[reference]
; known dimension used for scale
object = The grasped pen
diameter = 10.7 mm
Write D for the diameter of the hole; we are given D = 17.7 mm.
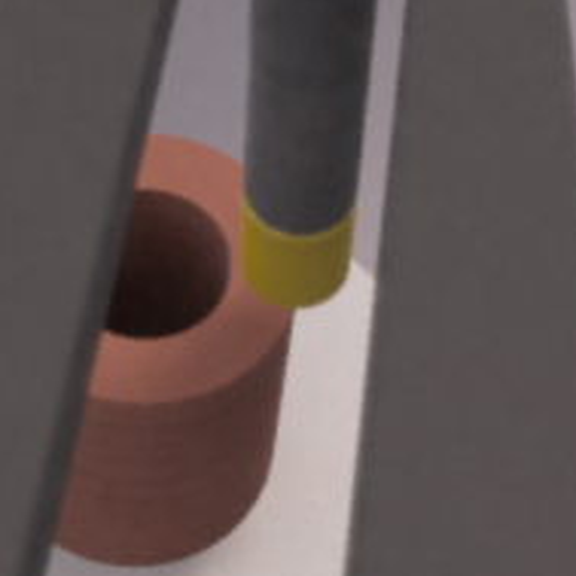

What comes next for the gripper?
Swing the grasped pen's top 2° to the right, pivoting on its bottom. Shift the grasped pen 14.9 mm to the left and 4.4 mm further from the camera. Then push it straight in.
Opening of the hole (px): (144, 262)
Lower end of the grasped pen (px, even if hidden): (295, 266)
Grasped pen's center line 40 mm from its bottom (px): (312, 22)
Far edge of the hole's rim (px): (153, 189)
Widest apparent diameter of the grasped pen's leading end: 89 px
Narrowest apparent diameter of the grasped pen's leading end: 77 px
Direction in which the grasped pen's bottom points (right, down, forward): [-0.02, 0.63, 0.78]
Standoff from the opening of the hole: 9.4 mm
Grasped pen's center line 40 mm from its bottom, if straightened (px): (331, 20)
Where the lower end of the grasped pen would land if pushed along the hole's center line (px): (288, 315)
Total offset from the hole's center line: 15.5 mm
